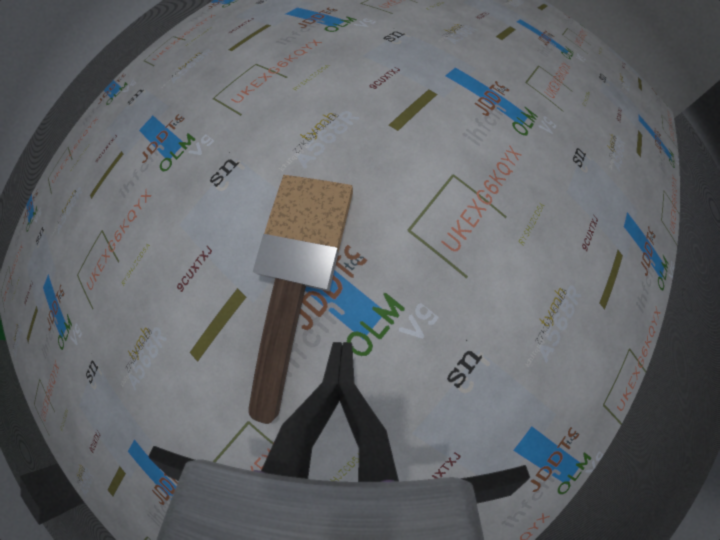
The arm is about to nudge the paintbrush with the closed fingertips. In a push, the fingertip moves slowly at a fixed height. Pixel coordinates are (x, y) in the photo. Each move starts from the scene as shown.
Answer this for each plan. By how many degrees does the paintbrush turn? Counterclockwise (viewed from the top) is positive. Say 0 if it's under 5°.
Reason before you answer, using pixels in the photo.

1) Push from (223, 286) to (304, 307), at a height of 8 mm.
Center of mass: (292, 274)
Looking along the push, its line passes 19 mm right of the center of mass.
Pushing on the right turns it counterclockwise.
Answer: 23

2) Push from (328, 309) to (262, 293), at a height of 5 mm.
Center of mass: (292, 274)
Looking along the push, its line passes 17 mm left of the center of mass.
Pushing on the left turns it clockwise.
Answer: -25

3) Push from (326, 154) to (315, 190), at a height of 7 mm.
Center of mass: (292, 274)
The line of the push goes through the center of mass.
That leaves almost no lever to turn it.
Answer: 0

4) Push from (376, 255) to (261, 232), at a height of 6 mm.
Center of mass: (292, 274)
Looking along the push, its line passes 23 mm right of the center of mass.
Pushing on the right turns it counterclockwise.
Answer: 35

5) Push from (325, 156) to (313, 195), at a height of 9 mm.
Center of mass: (292, 274)
The line of the push goes through the center of mass.
That leaves almost no lever to turn it.
Answer: 0

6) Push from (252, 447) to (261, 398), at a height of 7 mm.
Center of mass: (292, 274)
The line of the push goes through the center of mass.
That leaves almost no lever to turn it.
Answer: 0
